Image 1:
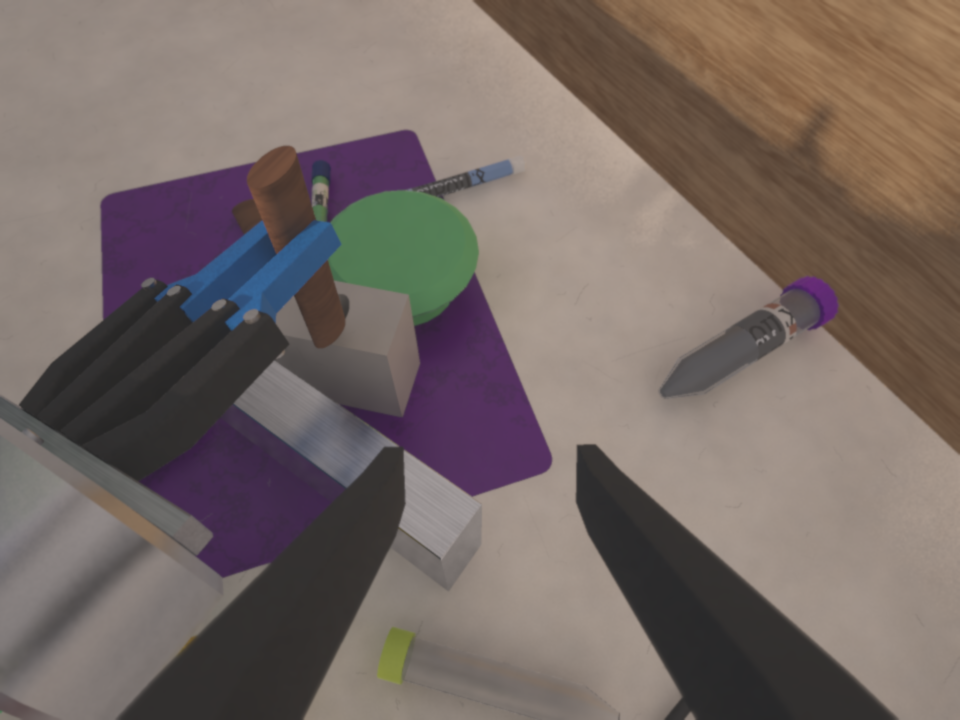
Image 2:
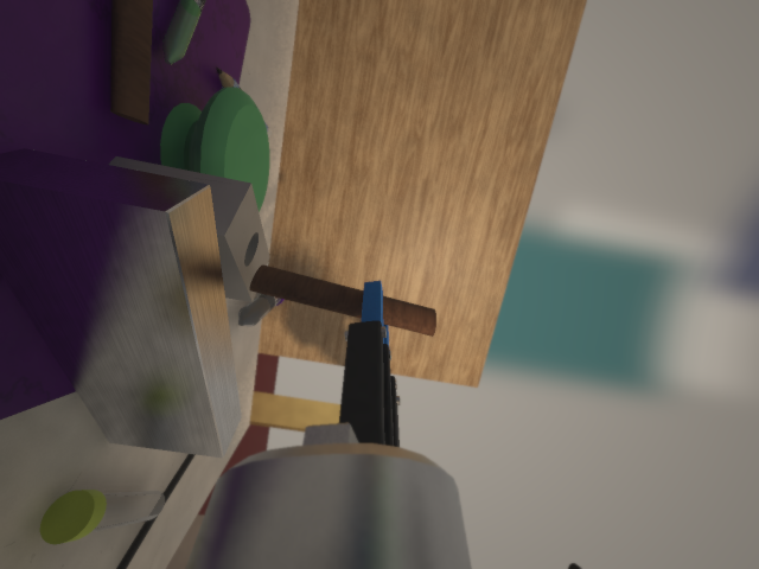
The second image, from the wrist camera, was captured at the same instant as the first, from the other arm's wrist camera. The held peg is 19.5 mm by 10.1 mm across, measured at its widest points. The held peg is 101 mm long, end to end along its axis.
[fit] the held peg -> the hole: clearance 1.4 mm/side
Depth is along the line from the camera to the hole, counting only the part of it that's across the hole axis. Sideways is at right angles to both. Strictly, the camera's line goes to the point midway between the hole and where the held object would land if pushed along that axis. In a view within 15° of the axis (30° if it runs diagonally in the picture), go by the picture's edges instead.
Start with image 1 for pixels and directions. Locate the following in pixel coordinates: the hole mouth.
(334, 312)
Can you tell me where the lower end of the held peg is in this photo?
(329, 331)
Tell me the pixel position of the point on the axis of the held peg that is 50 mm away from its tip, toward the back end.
(306, 265)
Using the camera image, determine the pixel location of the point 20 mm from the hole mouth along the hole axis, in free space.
(325, 286)
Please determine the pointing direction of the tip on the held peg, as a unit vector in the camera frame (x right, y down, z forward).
[-0.05, 0.45, 0.89]
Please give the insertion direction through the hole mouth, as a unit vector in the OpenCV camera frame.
[0.00, 0.51, 0.86]
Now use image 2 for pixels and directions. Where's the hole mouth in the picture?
(251, 249)
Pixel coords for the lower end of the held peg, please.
(257, 277)
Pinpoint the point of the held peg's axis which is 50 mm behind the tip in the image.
(346, 300)
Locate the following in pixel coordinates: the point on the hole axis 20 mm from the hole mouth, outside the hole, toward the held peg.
(288, 255)
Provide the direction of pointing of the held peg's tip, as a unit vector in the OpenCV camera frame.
[-0.96, -0.25, -0.09]
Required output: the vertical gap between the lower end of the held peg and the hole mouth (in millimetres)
6.8 mm
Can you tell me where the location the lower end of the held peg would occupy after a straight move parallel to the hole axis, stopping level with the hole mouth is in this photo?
(244, 275)
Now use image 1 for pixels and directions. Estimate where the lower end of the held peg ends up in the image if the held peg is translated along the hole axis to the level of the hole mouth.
(333, 339)
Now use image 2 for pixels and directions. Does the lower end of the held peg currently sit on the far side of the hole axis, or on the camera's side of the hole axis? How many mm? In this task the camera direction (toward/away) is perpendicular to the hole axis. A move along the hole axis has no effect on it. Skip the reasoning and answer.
Camera's side, 4.0 mm
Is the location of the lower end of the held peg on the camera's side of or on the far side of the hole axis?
Camera's side
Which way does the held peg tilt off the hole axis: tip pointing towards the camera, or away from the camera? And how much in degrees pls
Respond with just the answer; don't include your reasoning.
Towards, 1 deg
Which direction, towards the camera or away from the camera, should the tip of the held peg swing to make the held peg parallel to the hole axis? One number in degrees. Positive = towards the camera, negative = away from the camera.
-1
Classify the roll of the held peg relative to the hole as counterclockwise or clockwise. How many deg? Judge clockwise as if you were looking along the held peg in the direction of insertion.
Clockwise, 17 deg
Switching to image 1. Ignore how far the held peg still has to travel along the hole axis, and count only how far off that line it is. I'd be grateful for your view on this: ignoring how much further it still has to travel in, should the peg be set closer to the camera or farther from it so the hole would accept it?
farther
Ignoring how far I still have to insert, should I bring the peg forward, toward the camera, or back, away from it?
I should bring it back.
